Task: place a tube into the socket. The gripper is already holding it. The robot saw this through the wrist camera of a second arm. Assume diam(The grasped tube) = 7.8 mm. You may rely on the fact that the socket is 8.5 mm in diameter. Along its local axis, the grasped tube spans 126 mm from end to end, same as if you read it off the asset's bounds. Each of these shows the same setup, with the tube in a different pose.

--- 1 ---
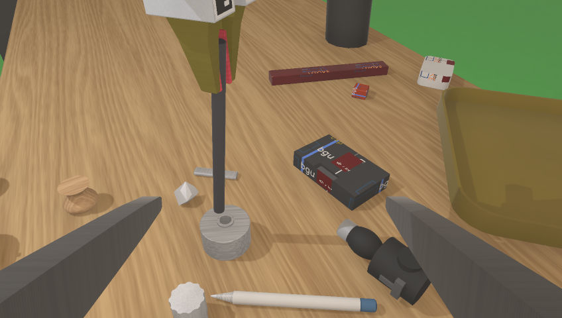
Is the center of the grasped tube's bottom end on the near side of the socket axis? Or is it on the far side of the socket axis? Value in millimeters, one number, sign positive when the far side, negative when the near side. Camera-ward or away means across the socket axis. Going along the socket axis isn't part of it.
2.8
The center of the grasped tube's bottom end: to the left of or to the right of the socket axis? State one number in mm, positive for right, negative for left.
-3.7

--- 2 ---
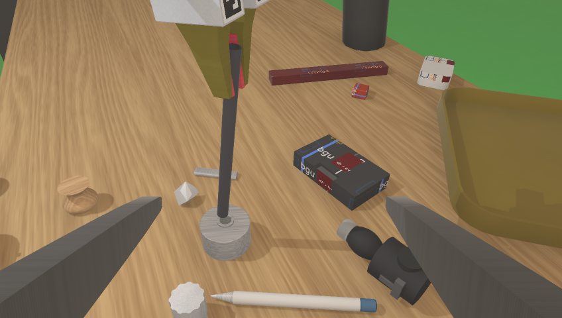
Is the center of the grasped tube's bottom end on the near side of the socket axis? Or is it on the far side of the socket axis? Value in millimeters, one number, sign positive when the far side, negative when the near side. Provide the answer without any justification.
-1.8
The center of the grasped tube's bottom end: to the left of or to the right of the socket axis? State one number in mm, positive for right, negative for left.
-1.5

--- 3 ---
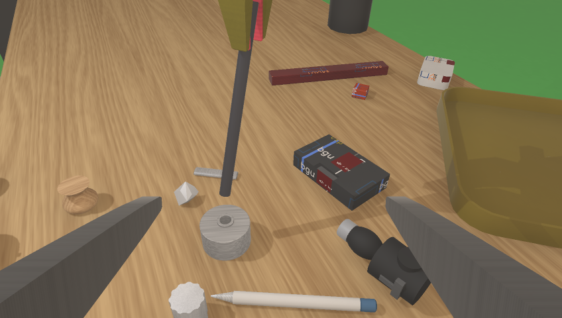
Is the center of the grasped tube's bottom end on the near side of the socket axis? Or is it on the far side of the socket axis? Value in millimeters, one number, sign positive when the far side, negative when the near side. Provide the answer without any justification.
4.5
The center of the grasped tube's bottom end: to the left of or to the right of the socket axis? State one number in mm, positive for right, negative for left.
1.4

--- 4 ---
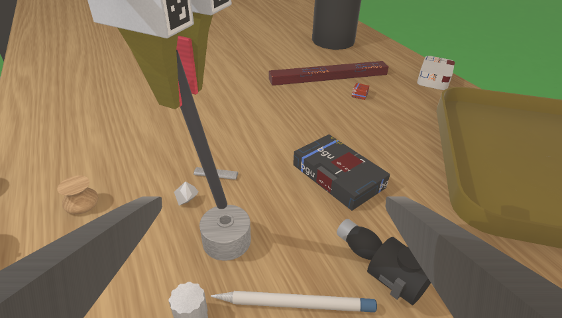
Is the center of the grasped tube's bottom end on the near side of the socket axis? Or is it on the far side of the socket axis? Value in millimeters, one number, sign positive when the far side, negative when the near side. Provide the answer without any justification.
3.9
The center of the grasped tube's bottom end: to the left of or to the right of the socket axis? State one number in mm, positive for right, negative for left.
-1.3

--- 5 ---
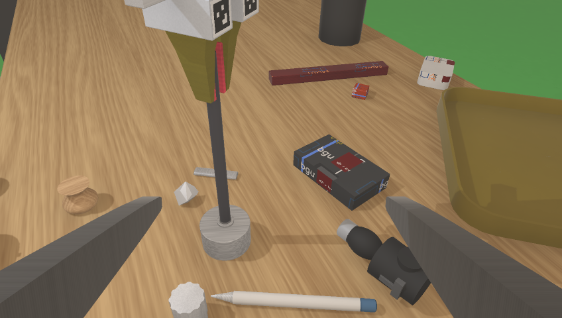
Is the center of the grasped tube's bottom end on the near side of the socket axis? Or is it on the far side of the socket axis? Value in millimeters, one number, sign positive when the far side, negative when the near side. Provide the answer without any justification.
0.0
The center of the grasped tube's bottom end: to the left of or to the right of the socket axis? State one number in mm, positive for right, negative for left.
0.0

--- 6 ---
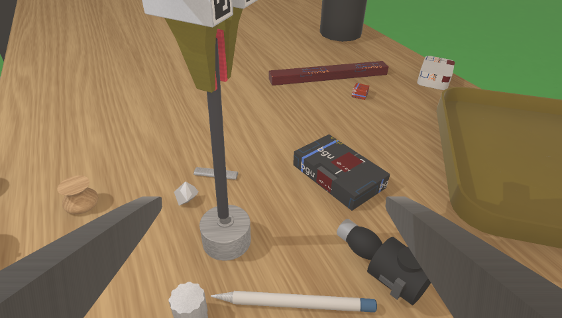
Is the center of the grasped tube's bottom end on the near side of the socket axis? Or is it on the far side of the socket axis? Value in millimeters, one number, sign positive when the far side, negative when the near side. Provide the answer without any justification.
-1.6
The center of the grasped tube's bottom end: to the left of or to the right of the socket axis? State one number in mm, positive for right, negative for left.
-1.1

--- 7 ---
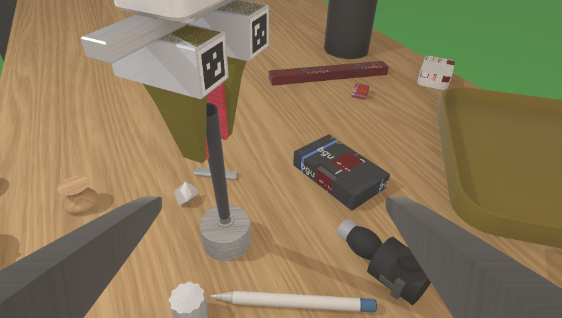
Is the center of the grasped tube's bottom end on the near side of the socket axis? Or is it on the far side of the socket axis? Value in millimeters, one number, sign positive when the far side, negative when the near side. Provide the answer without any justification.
-4.2
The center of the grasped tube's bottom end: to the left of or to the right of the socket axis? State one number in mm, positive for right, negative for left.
-0.4
